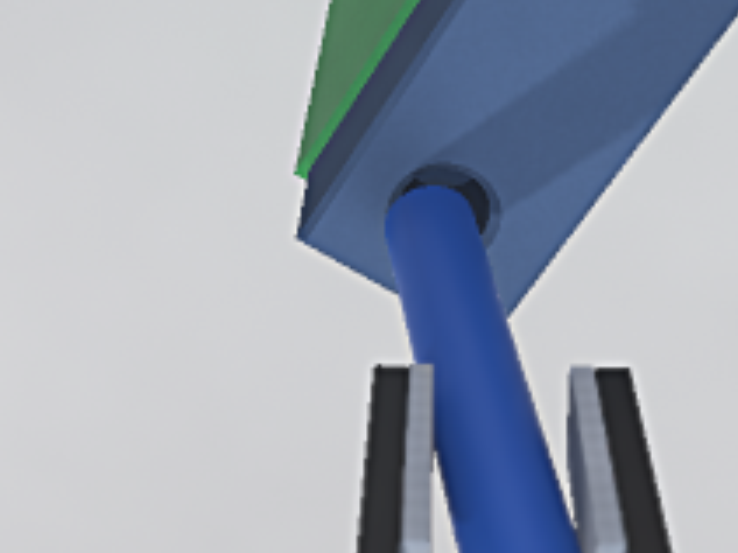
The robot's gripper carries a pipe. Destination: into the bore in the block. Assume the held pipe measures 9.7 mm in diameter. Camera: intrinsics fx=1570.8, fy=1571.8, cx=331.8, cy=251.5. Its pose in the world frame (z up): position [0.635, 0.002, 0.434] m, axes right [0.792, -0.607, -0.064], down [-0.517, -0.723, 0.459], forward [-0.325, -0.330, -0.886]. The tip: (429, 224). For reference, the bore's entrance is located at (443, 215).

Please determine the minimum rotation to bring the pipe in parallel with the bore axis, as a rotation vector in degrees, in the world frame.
[-11, -3, 0]
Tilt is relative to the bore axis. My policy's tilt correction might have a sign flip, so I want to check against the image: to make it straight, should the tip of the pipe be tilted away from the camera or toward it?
The tip should be tilted away from the camera.
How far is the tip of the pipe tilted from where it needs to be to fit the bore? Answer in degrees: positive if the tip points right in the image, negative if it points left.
-9°
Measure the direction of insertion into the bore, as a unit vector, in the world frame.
[0.00, 0.00, -1.00]
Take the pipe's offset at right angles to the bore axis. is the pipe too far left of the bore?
yes
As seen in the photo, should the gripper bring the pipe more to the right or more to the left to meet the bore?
It should bring it more to the right.
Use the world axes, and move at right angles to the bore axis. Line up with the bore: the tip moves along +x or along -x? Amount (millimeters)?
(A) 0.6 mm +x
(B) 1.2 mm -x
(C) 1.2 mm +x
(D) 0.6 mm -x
C
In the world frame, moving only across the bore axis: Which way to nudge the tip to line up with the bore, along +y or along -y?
-y
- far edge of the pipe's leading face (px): (427, 261)
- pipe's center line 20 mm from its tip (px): (460, 338)
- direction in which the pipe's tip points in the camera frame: [-0.10, -0.56, 0.82]
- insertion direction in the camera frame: [0.06, -0.46, 0.89]
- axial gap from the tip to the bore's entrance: 2.3 mm
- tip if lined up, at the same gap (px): (443, 224)
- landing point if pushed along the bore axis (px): (429, 215)
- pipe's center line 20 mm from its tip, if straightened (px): (427, 317)
